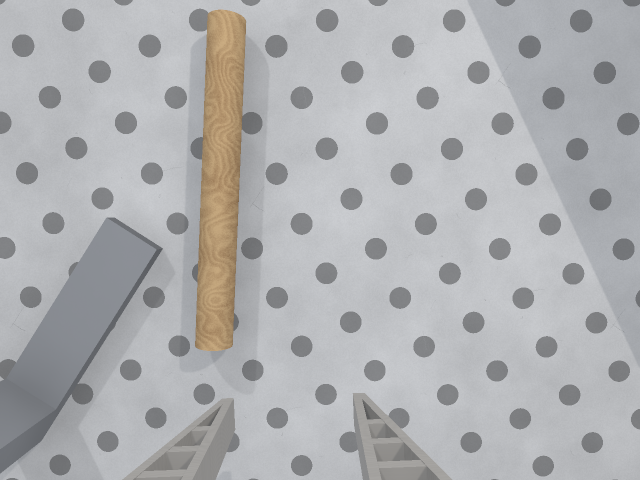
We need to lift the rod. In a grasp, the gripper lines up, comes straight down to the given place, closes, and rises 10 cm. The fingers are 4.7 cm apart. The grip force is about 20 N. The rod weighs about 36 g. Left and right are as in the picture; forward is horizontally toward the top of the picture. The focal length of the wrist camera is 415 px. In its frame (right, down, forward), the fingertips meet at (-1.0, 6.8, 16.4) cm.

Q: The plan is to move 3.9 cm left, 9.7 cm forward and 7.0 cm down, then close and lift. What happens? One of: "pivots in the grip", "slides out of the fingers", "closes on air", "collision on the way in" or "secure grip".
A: secure grip

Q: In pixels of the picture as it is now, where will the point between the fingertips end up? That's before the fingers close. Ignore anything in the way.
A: (231, 182)

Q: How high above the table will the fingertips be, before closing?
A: 1.0 cm
